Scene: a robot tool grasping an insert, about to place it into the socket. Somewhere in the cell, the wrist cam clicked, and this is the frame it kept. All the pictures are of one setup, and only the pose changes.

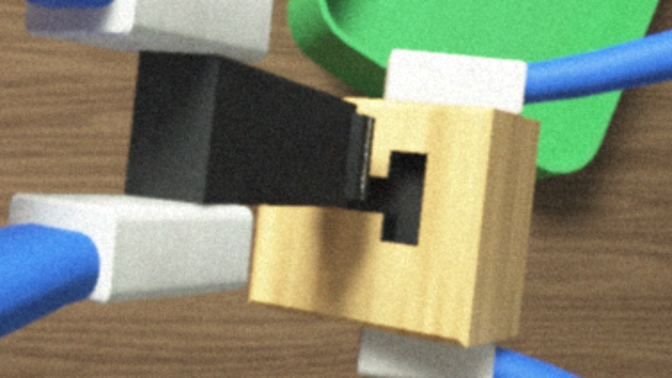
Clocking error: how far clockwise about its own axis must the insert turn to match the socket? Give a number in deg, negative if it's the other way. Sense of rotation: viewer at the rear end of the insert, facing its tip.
0
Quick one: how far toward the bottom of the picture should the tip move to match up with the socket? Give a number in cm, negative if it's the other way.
0.7
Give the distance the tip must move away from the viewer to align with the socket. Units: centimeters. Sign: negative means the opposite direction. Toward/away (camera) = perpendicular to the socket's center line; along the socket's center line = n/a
-0.5
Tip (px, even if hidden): (333, 154)
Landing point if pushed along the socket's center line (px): (358, 158)
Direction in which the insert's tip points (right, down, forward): [0.38, 0.03, 0.92]

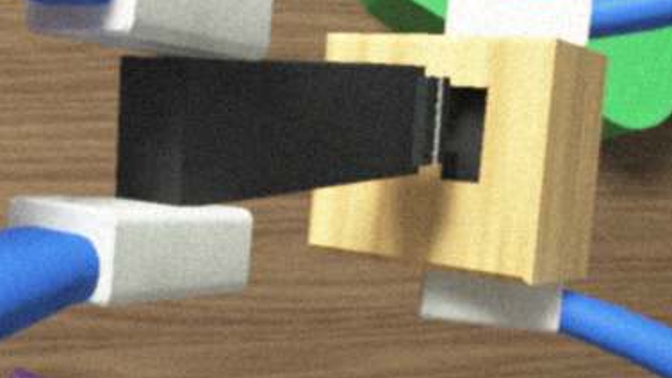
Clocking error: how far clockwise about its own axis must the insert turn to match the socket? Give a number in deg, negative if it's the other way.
-1
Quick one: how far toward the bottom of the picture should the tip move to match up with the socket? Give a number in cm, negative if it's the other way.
0.2
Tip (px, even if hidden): (411, 116)
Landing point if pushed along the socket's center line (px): (440, 120)
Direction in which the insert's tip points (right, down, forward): [0.61, -0.07, 0.79]

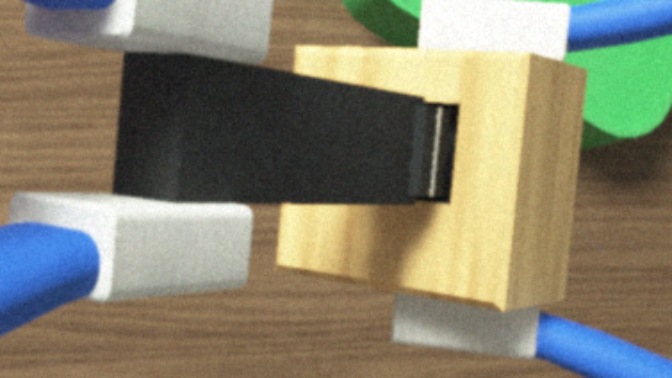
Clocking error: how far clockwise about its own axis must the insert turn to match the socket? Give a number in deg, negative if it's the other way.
0
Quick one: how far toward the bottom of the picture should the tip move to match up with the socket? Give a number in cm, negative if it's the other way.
0.0
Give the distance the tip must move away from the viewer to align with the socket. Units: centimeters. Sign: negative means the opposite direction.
0.0
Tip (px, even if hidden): (409, 149)
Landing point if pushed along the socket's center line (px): (410, 150)
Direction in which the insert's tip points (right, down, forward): [0.61, 0.02, 0.80]

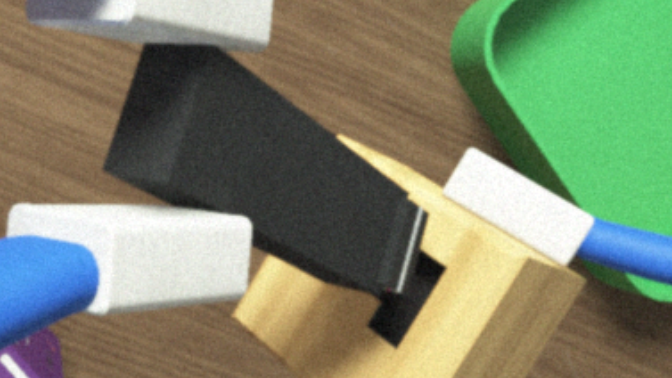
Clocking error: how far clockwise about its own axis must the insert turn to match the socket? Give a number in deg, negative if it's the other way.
21
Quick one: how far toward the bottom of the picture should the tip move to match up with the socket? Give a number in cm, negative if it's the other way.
0.6
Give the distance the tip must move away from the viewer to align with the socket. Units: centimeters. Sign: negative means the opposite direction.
0.2
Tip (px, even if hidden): (382, 247)
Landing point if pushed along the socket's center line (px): (404, 255)
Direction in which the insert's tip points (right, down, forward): [0.52, 0.31, 0.79]

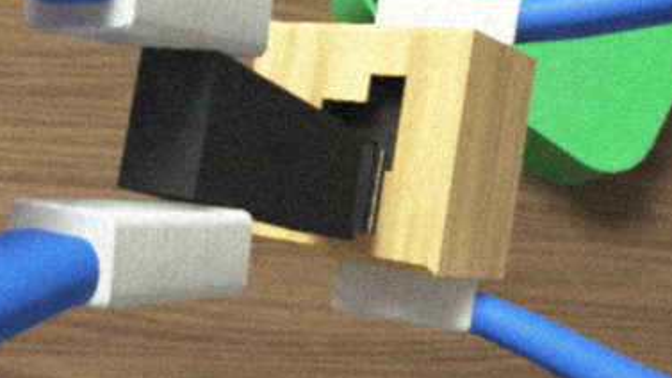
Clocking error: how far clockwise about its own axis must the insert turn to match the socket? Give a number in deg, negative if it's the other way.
1
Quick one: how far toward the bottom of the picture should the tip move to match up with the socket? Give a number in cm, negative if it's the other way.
-1.3
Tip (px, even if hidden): (343, 189)
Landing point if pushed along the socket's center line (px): (350, 191)
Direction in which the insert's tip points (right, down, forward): [0.41, 0.14, 0.90]

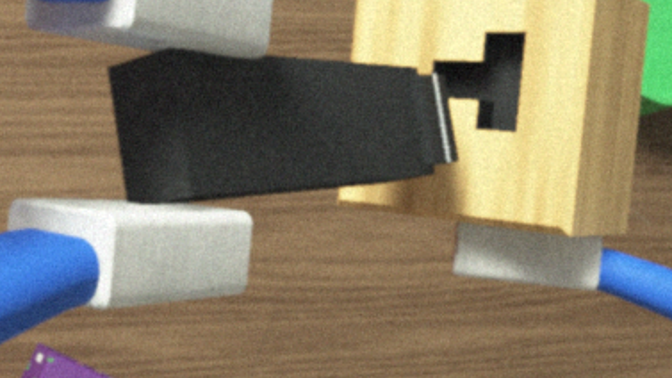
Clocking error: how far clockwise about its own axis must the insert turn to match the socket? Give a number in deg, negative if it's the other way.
14
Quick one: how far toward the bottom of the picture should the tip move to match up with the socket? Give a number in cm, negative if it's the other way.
-1.0
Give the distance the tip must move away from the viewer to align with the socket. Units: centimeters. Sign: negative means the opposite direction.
-0.5
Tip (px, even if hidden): (415, 126)
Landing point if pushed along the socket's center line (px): (440, 129)
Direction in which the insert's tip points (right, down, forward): [0.62, -0.04, 0.78]

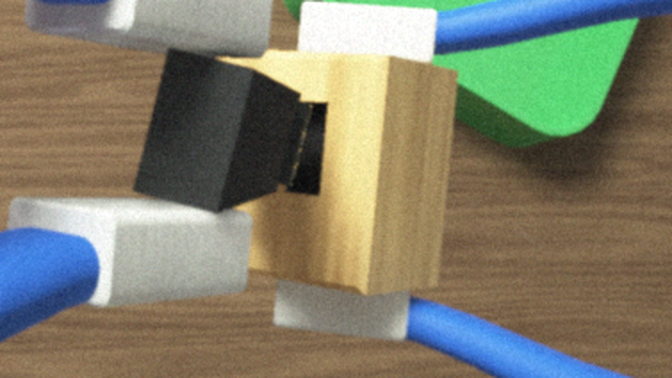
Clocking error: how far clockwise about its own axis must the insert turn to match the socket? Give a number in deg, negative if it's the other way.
-9
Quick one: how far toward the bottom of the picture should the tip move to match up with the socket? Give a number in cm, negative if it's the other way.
0.2
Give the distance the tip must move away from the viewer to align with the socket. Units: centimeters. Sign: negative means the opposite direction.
-0.2
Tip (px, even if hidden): (264, 135)
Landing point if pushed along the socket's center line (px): (279, 136)
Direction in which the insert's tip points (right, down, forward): [0.16, -0.03, 0.99]

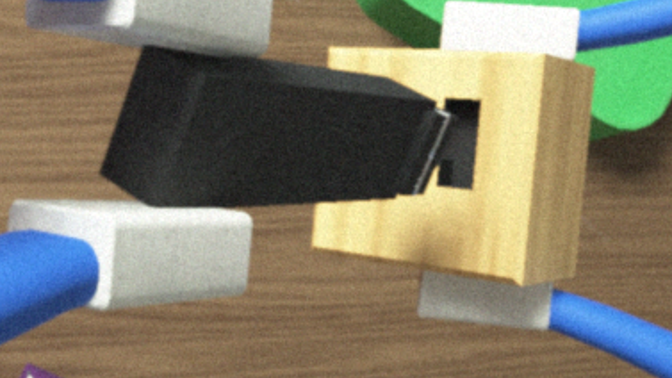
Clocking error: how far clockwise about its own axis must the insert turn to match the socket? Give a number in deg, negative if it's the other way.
-21
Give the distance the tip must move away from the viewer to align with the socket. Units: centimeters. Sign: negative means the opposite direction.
0.5
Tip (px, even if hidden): (408, 138)
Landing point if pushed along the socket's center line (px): (459, 143)
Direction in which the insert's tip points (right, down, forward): [0.60, -0.01, 0.80]
